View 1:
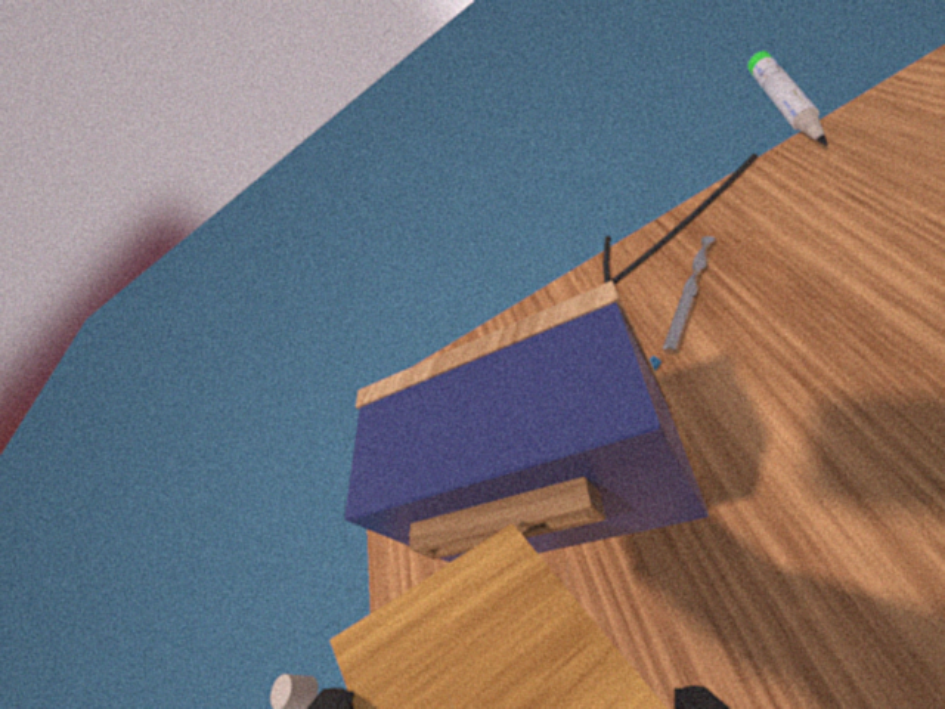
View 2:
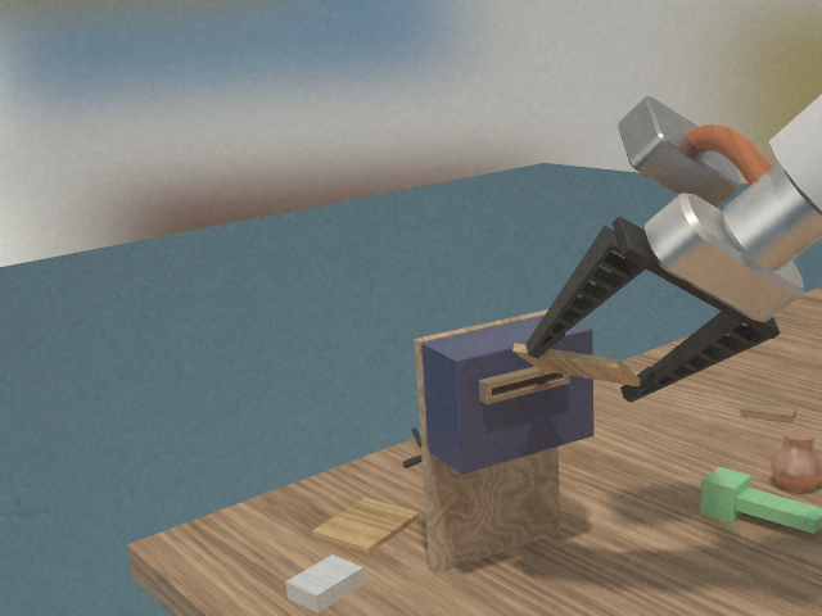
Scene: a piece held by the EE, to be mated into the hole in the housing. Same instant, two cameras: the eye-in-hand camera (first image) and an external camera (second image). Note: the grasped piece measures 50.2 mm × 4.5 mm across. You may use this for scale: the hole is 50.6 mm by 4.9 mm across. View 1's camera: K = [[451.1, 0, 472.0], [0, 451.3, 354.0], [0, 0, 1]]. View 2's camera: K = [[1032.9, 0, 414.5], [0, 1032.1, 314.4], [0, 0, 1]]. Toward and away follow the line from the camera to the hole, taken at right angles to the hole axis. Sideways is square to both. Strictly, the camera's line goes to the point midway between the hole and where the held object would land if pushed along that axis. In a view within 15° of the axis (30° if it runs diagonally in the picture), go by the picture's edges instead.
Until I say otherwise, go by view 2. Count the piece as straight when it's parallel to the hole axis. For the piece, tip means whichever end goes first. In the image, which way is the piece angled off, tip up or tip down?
Tip down

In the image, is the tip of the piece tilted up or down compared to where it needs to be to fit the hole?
down

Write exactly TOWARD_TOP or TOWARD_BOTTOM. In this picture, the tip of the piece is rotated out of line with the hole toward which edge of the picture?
TOWARD_BOTTOM

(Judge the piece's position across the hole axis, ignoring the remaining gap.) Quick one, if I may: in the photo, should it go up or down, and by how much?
Down, 13.6 mm

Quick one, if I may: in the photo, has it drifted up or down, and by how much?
Up, 13.6 mm

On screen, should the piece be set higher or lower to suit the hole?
lower

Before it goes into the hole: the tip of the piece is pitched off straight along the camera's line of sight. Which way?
Toward the lens

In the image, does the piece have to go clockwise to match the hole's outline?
No.

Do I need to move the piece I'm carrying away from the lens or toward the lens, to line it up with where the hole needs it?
I need to move it away from the lens.
